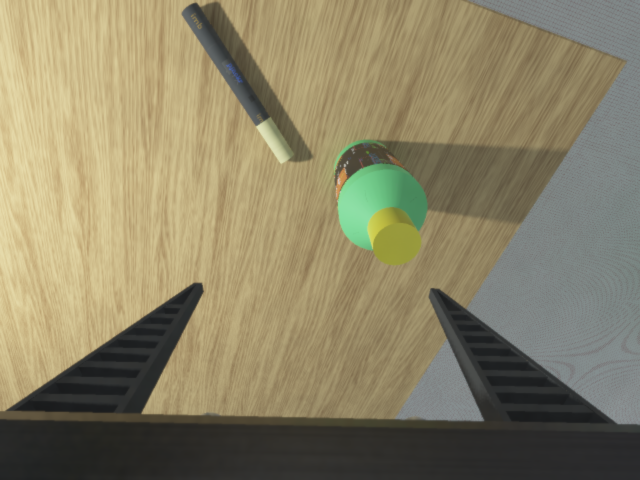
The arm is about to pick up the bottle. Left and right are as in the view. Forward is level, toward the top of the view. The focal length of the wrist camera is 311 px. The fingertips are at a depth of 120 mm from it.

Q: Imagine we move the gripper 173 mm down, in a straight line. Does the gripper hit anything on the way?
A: Yes

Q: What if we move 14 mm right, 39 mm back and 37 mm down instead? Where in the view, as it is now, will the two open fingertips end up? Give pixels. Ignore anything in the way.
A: (263, 304) and (422, 308)

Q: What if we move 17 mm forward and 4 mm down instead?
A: (198, 243) and (433, 249)

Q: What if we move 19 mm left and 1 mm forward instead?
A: (153, 285) and (380, 291)

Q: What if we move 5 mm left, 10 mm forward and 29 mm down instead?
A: (209, 229) and (402, 234)
